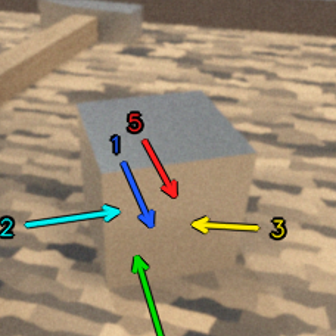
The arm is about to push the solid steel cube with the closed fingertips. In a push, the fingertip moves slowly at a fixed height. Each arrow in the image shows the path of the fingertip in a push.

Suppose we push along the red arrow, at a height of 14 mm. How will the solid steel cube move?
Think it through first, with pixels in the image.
The push goes from [144, 141] to [174, 195].
In the image, it goes mostly down.
The center of mass is at [155, 185]. Projected to the push's height, it's at [154, 213].
The push's line passes right of the center of mass.
Pushing down, right of the center of mass, turns it clockwise.
Answer: It slides, and turns clockwise by about 25° (seen from above).
